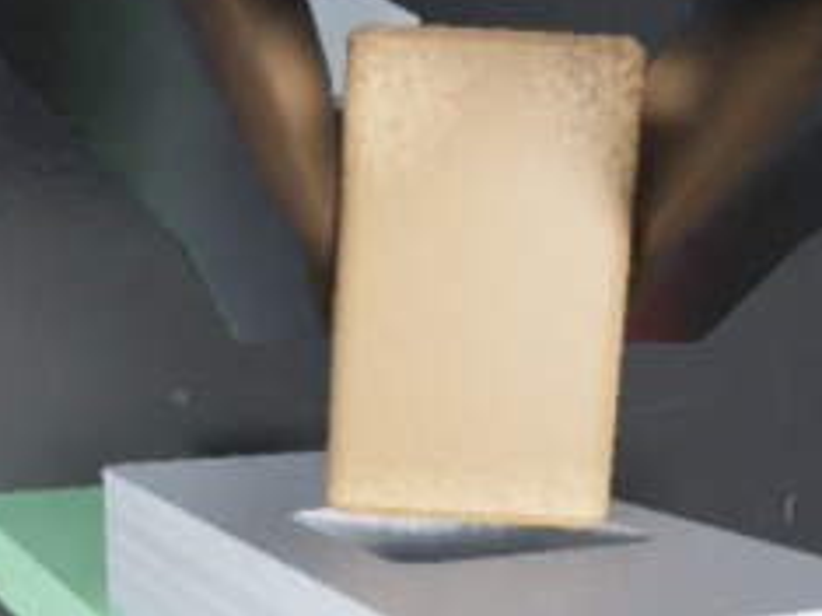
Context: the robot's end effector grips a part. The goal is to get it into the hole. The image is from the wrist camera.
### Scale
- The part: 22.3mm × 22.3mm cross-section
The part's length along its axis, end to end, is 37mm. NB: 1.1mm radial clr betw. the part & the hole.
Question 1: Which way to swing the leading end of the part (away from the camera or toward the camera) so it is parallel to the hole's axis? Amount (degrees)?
0°
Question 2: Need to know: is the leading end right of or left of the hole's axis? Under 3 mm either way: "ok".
ok
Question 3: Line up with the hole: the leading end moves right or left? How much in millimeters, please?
0.7 mm right
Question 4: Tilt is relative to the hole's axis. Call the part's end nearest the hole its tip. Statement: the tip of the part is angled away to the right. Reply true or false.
false
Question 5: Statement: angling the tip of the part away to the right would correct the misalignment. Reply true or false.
true
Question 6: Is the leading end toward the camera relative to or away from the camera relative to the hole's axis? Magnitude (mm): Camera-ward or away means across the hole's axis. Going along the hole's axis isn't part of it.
0.5 mm toward
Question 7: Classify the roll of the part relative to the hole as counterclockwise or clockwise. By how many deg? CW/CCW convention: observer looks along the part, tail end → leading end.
25° clockwise
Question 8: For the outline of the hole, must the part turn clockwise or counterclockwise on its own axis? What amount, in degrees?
25° counterclockwise
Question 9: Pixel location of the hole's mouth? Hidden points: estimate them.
[466, 525]
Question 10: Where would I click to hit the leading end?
[458, 497]
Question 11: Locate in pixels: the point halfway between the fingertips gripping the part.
[469, 259]
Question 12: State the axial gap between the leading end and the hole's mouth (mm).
2.5
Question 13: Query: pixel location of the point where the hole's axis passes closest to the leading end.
[466, 496]
